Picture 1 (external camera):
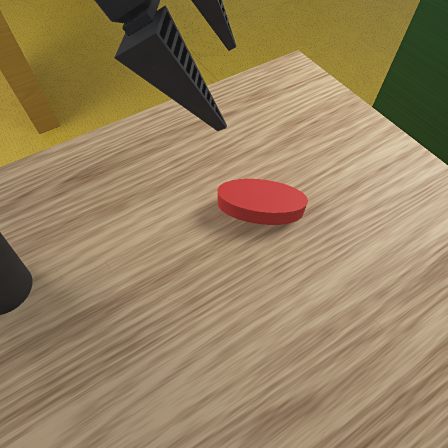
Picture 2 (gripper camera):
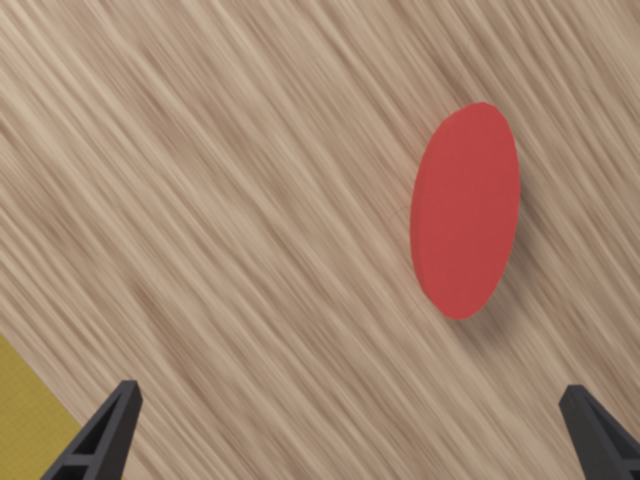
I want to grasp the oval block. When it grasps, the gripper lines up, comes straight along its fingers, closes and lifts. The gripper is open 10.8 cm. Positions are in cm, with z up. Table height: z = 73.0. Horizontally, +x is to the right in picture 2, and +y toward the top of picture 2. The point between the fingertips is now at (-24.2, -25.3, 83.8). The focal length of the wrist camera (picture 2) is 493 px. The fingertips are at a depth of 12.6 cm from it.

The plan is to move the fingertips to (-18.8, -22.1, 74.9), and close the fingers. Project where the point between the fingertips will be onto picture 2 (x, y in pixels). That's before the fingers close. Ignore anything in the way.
(465, 230)

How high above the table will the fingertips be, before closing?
1.9 cm

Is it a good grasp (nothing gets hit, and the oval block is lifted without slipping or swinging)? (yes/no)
yes

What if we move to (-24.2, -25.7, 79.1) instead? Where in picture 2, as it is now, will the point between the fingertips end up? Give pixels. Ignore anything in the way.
(342, 345)

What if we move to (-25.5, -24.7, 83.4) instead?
(304, 363)

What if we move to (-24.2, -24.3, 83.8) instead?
(355, 353)

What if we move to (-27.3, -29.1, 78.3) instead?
(258, 425)

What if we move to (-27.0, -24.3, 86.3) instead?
(226, 395)

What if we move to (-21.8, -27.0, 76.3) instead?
(399, 351)

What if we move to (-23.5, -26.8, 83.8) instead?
(379, 448)

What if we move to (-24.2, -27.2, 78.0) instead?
(340, 373)
